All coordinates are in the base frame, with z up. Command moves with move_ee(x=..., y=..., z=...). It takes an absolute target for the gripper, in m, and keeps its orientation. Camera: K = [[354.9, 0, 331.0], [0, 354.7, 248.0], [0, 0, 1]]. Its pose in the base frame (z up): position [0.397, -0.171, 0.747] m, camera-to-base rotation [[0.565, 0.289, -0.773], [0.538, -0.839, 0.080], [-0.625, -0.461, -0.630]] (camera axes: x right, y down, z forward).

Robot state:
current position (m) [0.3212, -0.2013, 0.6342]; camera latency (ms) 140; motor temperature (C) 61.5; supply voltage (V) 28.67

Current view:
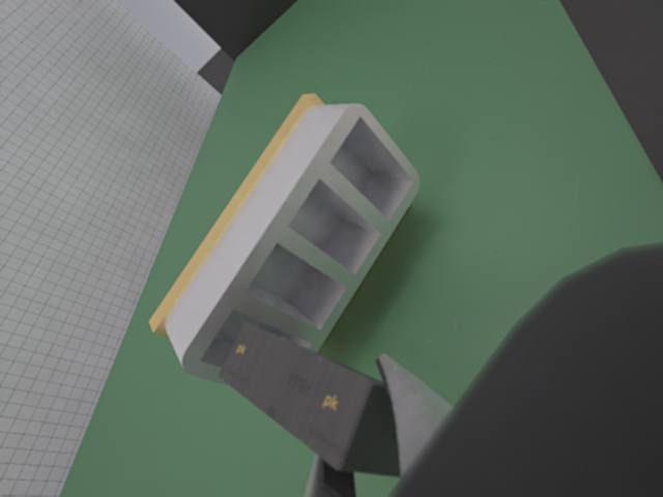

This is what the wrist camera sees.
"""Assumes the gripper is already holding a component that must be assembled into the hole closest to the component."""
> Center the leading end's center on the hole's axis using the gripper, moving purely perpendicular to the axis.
move_ee(x=0.3212, y=-0.2019, z=0.6359)

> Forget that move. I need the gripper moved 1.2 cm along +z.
move_ee(x=0.3212, y=-0.2013, z=0.6462)
